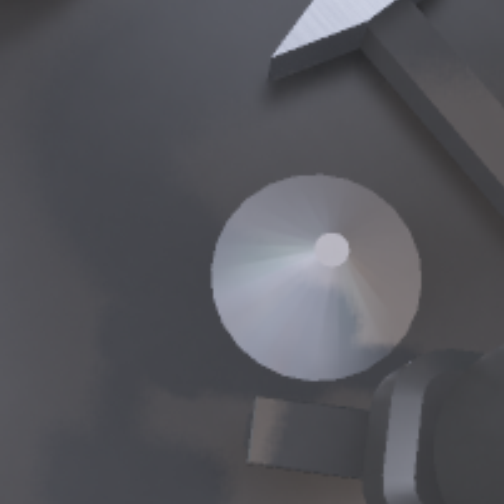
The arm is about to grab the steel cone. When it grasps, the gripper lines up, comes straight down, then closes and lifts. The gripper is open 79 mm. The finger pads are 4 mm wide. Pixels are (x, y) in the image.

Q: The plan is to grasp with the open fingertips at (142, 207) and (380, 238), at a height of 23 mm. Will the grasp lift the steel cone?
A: No.
